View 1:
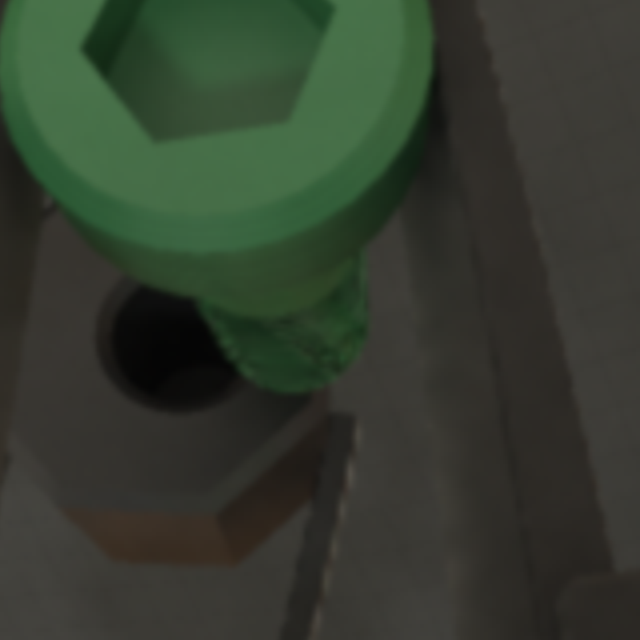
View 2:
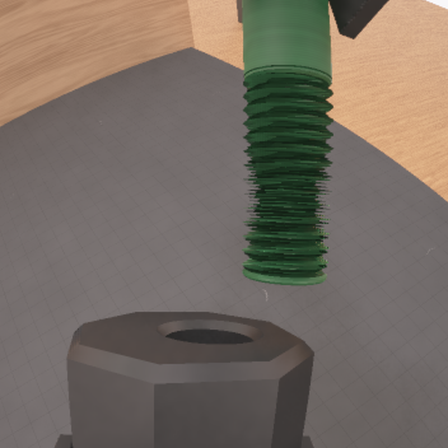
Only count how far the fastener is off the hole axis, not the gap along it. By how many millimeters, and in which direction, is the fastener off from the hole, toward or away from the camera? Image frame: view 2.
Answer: 3 mm away from the camera
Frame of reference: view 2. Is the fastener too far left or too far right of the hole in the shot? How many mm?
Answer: Right, 16 mm
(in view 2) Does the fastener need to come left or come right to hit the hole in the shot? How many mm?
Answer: Left, 16 mm
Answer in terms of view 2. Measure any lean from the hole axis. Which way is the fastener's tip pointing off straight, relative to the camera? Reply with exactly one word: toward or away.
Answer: away
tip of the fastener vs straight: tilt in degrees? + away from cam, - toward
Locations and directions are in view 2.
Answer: +6°
